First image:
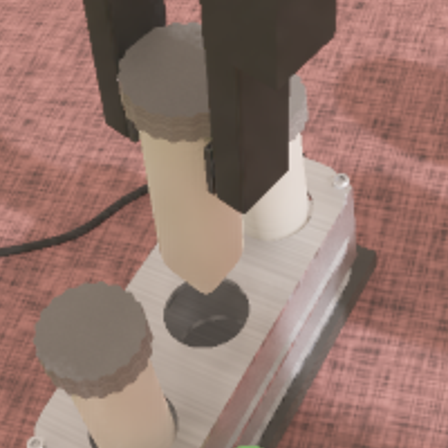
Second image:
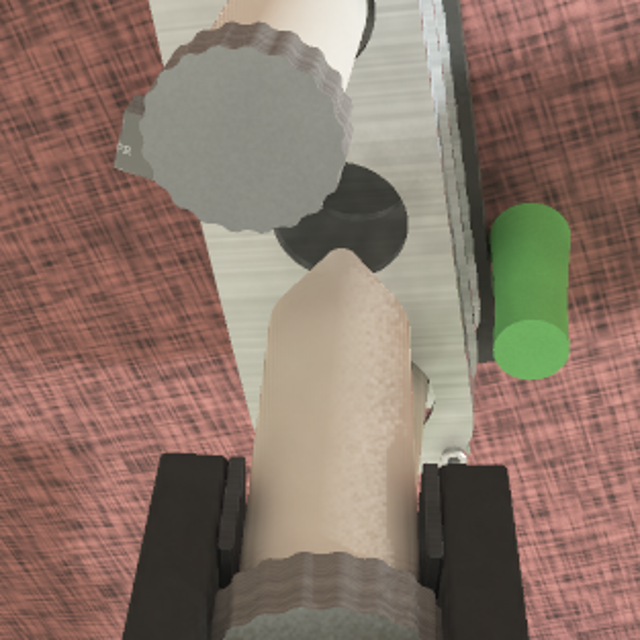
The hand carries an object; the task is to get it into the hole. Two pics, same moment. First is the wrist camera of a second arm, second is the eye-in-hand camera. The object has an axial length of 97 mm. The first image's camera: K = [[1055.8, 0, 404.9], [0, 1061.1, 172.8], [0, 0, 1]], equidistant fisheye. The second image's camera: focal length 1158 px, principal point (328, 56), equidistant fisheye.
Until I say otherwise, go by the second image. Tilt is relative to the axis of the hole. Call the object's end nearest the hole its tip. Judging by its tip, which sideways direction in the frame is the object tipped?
Left

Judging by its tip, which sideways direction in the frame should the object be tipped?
Right

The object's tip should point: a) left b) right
b

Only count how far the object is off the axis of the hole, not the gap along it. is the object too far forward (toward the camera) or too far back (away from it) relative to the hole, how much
too far forward, 1.3 mm

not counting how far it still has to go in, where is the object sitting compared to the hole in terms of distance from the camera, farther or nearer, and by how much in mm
nearer, 1.3 mm

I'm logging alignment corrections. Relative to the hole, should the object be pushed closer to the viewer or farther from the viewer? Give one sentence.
It should be pushed farther from the viewer.

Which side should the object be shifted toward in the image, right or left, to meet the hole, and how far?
Left, 2.3 mm

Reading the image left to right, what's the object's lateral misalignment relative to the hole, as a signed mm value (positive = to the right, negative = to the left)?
+2.3 mm
